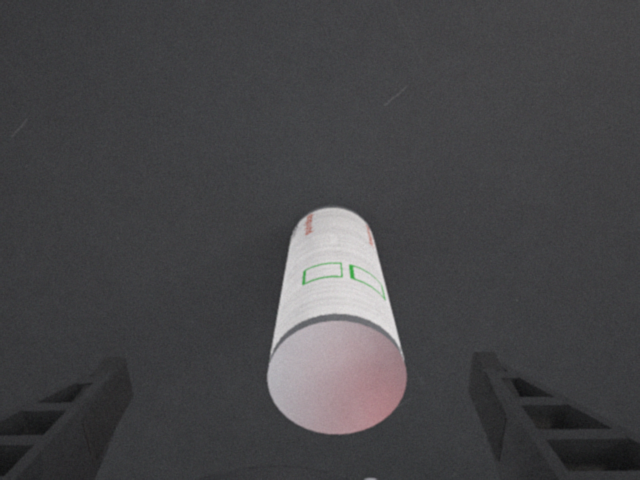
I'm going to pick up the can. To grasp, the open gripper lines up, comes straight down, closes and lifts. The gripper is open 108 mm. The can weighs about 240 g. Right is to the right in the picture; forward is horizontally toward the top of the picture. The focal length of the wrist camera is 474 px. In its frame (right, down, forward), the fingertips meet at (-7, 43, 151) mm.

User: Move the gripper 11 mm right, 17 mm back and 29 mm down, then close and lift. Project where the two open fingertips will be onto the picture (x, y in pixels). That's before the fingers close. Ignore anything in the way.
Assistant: (193, 364) and (471, 361)

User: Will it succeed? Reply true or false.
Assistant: true
